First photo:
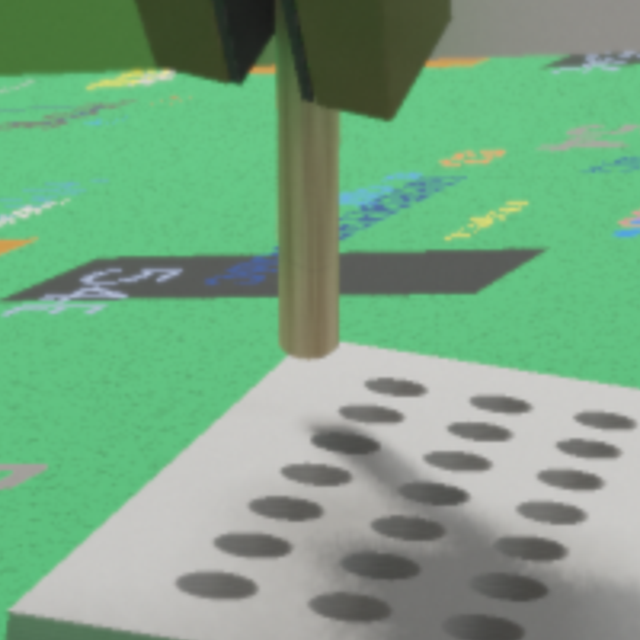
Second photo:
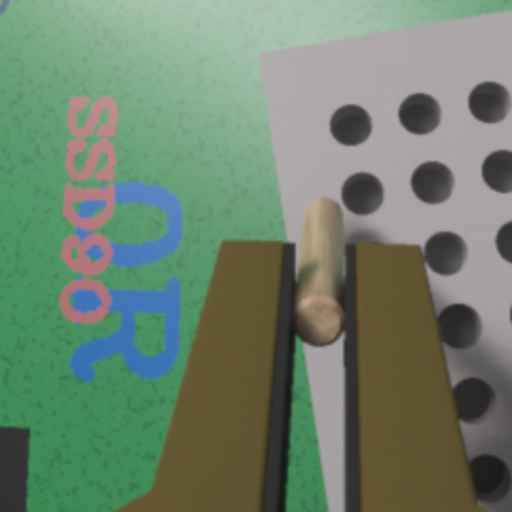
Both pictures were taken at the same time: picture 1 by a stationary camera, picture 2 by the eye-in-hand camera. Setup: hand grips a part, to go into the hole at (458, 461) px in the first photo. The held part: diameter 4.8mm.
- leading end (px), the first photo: (309, 347)
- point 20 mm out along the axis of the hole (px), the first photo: (489, 212)
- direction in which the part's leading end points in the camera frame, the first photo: [-0.08, 0.86, 0.51]
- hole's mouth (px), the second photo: (445, 253)
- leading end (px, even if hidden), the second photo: (323, 215)
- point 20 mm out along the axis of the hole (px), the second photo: (456, 241)
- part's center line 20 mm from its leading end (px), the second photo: (321, 263)
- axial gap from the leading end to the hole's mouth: 5.4 mm
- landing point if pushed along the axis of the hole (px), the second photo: (325, 219)
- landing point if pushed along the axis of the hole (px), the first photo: (302, 412)

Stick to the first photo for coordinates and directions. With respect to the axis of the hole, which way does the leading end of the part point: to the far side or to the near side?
far side

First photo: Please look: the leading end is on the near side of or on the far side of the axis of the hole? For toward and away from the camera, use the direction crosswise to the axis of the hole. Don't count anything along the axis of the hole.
far side

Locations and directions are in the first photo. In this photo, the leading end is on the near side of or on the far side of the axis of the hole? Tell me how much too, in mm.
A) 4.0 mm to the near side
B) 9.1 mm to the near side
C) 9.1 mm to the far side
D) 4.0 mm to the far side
C

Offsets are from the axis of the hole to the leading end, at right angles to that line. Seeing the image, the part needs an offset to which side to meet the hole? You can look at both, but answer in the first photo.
The right

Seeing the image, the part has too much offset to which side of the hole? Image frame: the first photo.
The left

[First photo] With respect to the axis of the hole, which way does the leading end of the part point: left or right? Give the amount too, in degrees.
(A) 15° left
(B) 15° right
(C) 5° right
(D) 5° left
C

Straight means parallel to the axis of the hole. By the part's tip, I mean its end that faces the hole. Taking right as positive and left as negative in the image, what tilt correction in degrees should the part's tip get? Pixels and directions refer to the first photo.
-5°

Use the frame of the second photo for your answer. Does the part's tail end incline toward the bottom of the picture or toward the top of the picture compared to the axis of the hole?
down
